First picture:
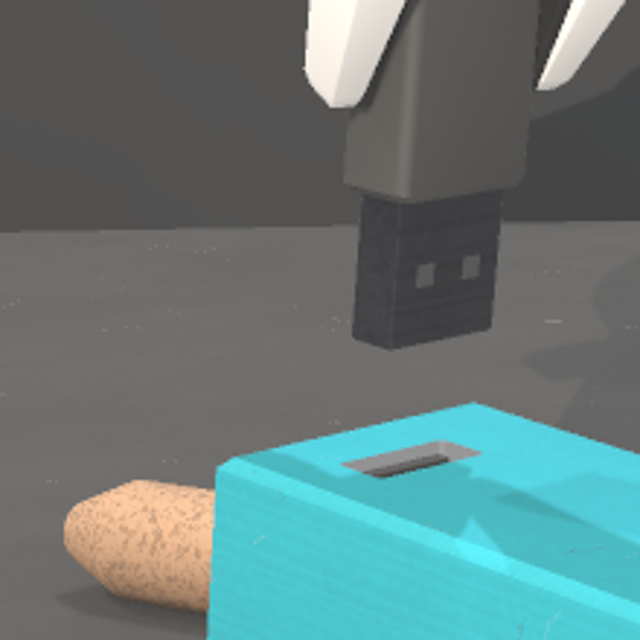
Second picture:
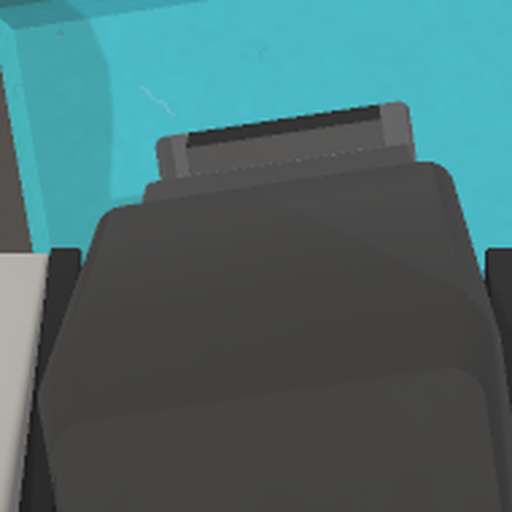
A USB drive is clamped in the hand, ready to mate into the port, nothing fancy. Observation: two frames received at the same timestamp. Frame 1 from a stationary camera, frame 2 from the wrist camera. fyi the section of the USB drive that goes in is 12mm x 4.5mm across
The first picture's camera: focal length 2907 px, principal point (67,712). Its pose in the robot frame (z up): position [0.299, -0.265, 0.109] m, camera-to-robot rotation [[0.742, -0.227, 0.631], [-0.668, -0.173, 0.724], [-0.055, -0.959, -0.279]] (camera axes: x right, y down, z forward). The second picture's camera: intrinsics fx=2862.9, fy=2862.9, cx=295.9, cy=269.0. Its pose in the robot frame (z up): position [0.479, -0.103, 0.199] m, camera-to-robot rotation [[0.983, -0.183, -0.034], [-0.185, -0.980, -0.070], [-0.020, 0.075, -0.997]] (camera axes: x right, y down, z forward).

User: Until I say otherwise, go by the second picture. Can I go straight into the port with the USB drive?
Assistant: Yes. It's lined up and straight, so guide it straight in.
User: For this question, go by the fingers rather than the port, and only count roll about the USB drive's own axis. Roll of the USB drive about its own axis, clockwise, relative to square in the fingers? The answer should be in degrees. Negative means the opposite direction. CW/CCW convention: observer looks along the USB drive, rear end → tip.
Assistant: -8.6
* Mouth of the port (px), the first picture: (412,458)
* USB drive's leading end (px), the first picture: (421,334)
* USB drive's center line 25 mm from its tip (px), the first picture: (447,20)
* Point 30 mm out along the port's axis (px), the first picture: (441,91)
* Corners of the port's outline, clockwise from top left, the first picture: (337,464), (442,439), (485,453), (380,479)
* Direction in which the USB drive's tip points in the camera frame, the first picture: [-0.03, 0.93, 0.38]
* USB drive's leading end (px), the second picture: (284,211)
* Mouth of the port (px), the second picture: (288,168)
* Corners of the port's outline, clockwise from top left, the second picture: (153,137), (408,99), (422,198), (169,236)
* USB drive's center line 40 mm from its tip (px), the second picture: (279,453)
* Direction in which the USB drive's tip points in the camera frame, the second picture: [0.00, -0.21, 0.98]
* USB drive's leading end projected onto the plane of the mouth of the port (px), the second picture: (285,170)
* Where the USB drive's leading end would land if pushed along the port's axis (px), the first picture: (411,459)
